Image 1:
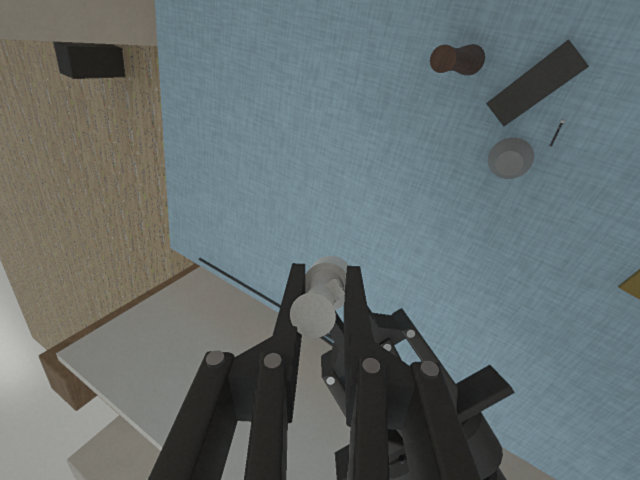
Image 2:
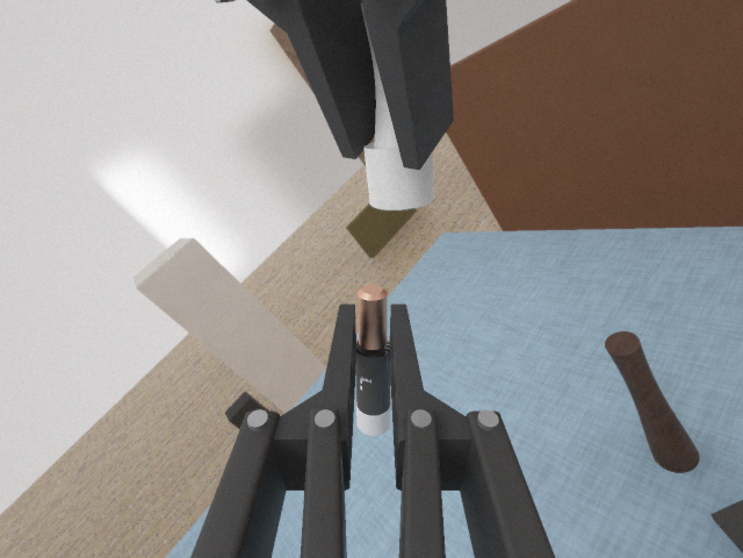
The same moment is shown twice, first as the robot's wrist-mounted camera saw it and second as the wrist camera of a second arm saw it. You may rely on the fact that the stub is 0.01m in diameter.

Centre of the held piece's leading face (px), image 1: [331, 277]
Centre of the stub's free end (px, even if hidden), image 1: [321, 283]
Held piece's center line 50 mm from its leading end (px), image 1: [313, 314]
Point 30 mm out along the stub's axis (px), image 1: [317, 296]
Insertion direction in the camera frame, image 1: [0.06, -0.05, 1.00]
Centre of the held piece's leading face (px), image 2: [401, 200]
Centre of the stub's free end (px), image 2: [372, 289]
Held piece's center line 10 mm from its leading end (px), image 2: [399, 167]
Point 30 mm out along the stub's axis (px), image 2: [371, 199]
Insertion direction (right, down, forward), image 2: [0.01, 0.90, 0.44]
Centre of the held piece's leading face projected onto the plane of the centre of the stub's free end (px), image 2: [400, 283]
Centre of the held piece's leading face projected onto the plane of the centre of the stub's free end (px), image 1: [333, 268]
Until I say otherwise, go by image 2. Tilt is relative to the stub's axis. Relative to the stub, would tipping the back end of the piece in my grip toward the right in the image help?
Yes
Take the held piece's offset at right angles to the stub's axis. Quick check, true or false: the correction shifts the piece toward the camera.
True
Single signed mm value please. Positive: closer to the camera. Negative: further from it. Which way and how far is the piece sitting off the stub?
-4.0
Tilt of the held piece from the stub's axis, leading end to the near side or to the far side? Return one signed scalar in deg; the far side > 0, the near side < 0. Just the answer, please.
1
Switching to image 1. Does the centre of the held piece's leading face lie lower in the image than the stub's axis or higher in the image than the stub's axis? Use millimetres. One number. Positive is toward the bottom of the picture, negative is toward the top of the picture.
-8.1
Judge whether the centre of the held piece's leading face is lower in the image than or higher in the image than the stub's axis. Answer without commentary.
Higher
